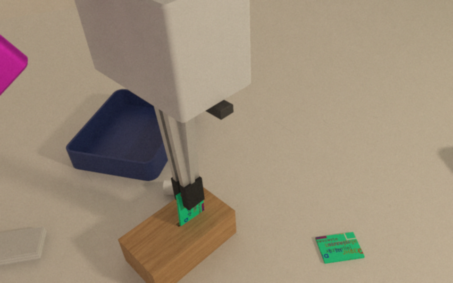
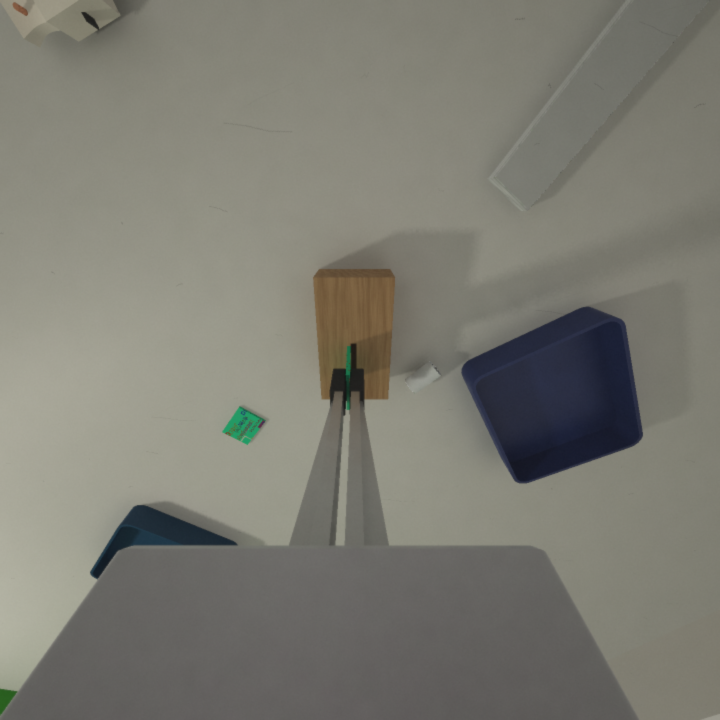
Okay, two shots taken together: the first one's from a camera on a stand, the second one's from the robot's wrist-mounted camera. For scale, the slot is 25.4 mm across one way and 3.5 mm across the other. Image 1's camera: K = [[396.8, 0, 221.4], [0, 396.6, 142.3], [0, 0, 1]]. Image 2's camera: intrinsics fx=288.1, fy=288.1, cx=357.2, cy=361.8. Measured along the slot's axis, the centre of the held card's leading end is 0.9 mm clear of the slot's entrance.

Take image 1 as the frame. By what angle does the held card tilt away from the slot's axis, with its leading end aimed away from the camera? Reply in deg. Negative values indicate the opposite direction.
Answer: -3
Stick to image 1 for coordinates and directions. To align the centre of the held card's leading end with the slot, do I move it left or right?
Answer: Left
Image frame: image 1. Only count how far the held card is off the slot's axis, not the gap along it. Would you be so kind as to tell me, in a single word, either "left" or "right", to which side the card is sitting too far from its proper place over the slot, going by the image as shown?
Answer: right
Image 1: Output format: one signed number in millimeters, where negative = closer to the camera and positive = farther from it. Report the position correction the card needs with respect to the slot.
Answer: 2
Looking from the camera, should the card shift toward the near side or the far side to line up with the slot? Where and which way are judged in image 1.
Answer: Far side
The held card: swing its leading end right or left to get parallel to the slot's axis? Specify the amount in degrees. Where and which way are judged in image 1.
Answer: Right, 3 degrees
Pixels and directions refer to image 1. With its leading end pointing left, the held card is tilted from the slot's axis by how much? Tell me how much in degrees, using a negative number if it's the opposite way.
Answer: +3
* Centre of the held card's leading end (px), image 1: [192, 217]
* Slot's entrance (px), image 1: [189, 216]
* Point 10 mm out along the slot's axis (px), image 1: [188, 208]
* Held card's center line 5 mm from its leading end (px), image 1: [191, 213]
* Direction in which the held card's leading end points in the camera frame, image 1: [0.02, 0.80, 0.60]
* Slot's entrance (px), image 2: [353, 361]
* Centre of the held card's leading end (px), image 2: [349, 362]
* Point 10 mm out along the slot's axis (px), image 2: [353, 369]
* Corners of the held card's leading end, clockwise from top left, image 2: [347, 345], [350, 345], [350, 378], [347, 378]
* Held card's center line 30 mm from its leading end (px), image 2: [348, 390]
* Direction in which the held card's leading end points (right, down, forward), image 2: [-0.01, -0.51, 0.86]
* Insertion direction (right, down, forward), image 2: [0.00, -0.46, 0.89]
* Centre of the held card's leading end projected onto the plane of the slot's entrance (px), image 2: [349, 362]
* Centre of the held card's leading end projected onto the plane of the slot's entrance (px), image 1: [192, 218]
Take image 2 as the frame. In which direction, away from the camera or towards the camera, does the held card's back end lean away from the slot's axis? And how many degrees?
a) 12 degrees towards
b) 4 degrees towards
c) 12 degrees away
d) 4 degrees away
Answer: d
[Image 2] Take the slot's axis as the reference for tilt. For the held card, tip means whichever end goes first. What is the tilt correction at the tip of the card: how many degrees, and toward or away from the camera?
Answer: 4° away from the camera
